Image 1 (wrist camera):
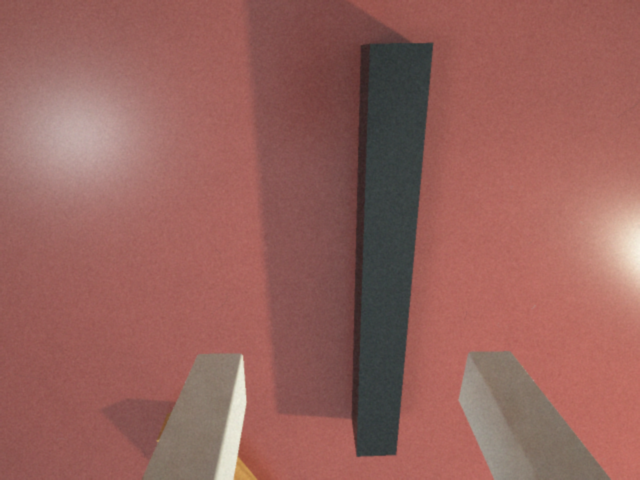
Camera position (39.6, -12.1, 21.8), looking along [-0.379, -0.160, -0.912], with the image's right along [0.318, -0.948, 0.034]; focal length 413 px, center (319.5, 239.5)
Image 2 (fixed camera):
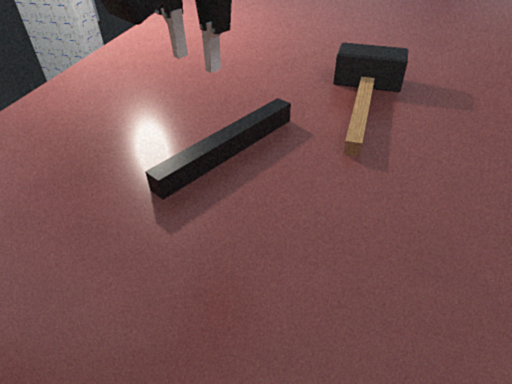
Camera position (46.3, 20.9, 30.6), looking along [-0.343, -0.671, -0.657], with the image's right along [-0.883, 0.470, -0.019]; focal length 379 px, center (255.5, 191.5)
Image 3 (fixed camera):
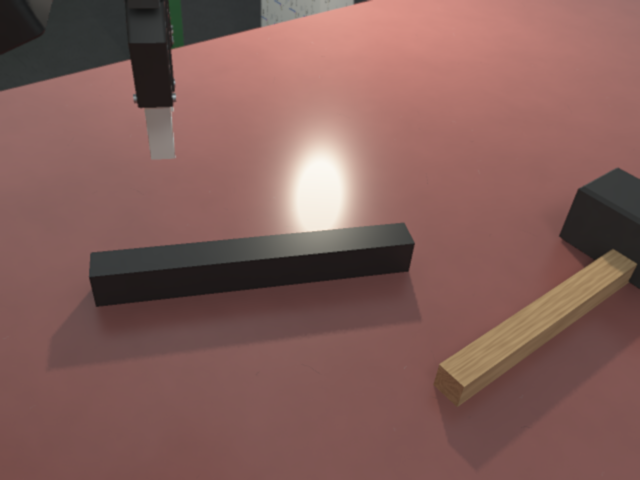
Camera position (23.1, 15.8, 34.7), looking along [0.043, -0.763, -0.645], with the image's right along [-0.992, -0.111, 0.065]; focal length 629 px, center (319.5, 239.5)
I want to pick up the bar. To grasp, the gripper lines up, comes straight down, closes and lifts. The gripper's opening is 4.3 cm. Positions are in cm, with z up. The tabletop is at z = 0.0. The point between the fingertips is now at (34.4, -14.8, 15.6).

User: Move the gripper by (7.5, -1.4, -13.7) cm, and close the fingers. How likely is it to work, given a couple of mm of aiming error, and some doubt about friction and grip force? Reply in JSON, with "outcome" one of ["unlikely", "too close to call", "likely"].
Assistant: {"outcome": "too close to call"}

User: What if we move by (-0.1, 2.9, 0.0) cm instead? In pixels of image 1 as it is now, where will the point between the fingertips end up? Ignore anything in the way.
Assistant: (208, 349)

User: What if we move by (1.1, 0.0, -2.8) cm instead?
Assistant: (358, 264)

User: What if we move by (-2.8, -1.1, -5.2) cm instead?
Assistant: (338, 338)

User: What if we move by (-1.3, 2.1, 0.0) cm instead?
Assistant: (234, 404)

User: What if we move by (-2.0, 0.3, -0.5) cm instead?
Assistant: (306, 426)

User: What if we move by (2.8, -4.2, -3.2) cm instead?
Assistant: (531, 245)

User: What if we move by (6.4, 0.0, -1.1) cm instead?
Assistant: (484, 39)

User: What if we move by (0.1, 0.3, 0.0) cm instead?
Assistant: (341, 370)
